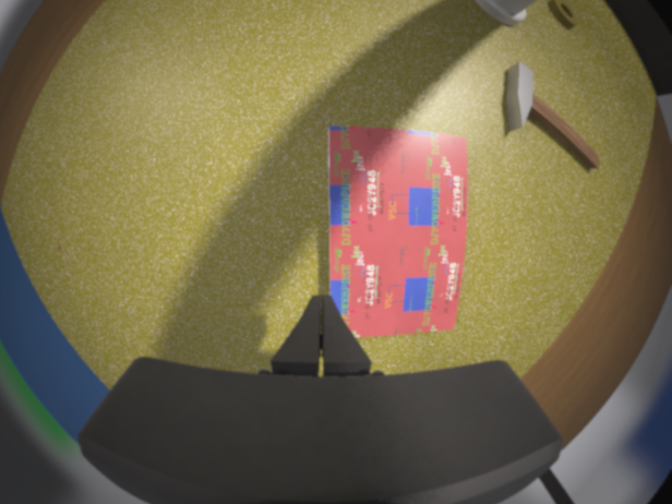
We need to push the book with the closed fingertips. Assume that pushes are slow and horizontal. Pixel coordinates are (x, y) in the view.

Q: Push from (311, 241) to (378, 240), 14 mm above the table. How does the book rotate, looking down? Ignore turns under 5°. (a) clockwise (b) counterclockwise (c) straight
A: c
